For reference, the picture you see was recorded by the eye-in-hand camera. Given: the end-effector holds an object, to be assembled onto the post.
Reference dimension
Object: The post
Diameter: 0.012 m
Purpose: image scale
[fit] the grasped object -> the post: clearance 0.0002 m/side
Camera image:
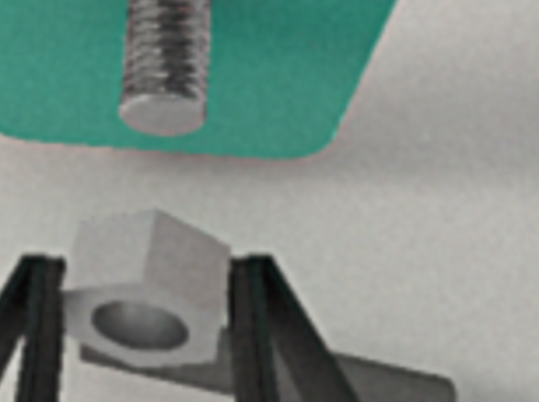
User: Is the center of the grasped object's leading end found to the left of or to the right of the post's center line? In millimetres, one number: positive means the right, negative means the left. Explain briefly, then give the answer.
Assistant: Leading end at [154, 256], post at [162, 118]
Gap along the axis ≈ 17.7 mm
Pushed straight on, it lands at [161, 131]
Its miss has a component of 0.0 px to the left
Scale that way ≈ 7.4 px/mm
Offset = 0.0 / 7.4 = 0.0 mm
So: 0.0

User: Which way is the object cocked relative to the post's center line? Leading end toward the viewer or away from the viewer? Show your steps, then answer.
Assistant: If it were straight, the object would be seen about 71° from end-on
It's seen about 59° from end-on
Its back end leans 71 - 59 = 12° toward the viewer, so its leading end points away from the viewer
So: Away

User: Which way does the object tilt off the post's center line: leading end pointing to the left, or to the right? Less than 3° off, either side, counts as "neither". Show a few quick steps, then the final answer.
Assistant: Leading end at [154, 256]
10 mm back along its center line: [140, 325]
If it were straight, that would be at [149, 333]
The difference has a component of 9.8 px to the left
At about 8.15 px/mm, that's 9.8 / 8.15 = 1.2 mm
Its back end leans asin(1.2 / 10) = 7° that way, so its leading end points to the right
So: Right

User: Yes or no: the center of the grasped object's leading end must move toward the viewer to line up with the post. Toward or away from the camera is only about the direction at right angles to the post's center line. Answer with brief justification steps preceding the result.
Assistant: Leading end at [154, 256], post at [162, 118]
Gap along the axis ≈ 17.7 mm
Pushed straight on, it lands at [161, 131]
Its miss has a component of 13.3 px away from the viewer
Scale that way ≈ 3.24 px/mm
Offset = 13.3 / 3.24 = 4.1 mm
So: Yes
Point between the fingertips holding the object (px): [146, 278]
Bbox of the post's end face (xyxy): [119, 98, 205, 136]
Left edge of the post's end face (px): [119, 115]
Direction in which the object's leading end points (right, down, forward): [0.18, -0.73, 0.66]
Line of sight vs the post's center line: 64°
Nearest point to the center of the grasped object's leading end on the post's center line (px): [154, 245]
